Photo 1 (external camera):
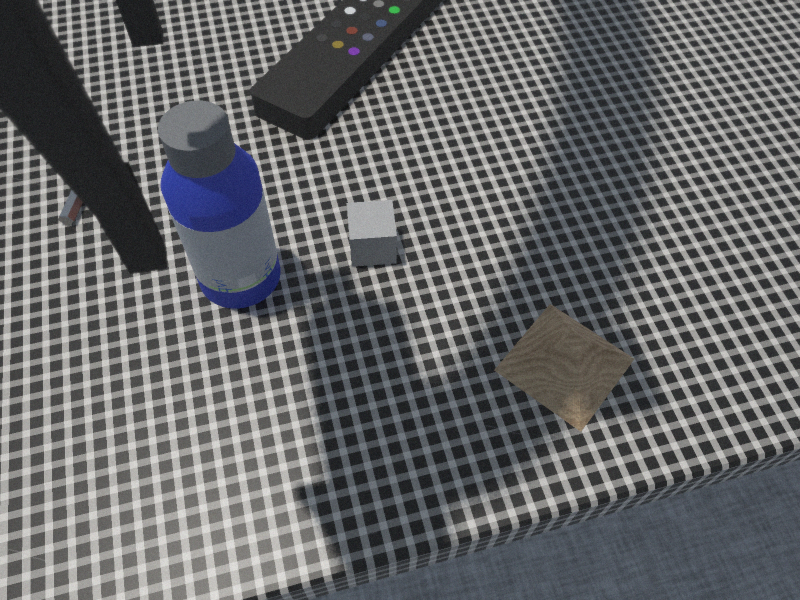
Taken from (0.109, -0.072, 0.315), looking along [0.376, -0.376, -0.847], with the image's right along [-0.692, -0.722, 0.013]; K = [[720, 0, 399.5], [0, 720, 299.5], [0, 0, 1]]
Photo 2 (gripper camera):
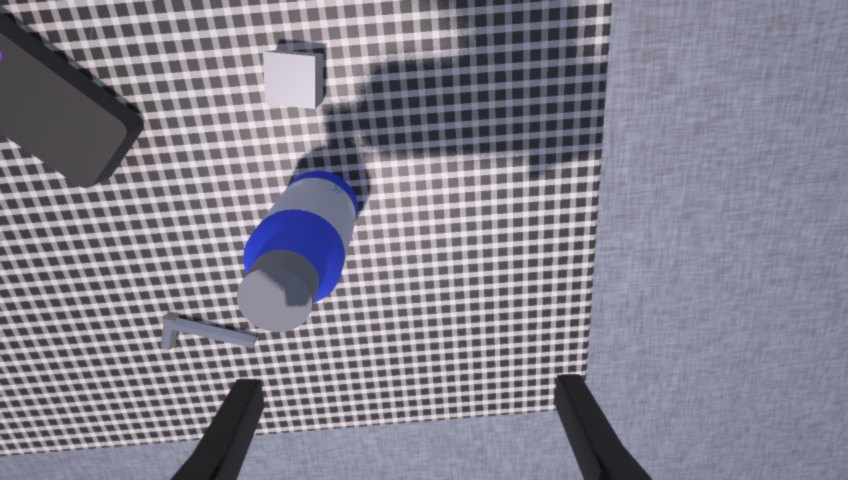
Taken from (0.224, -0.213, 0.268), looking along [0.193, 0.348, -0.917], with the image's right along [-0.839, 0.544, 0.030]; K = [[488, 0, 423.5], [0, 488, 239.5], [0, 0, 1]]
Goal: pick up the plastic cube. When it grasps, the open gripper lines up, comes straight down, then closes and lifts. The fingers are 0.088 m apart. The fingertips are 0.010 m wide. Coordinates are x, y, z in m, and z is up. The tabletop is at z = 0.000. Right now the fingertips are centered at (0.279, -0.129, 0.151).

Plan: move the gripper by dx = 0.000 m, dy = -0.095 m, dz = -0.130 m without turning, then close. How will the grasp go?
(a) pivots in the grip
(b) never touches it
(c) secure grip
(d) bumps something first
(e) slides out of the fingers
c

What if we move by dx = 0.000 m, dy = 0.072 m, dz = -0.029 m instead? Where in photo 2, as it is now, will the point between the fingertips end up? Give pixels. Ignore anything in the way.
(507, 456)

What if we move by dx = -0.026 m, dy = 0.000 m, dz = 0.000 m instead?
(485, 349)
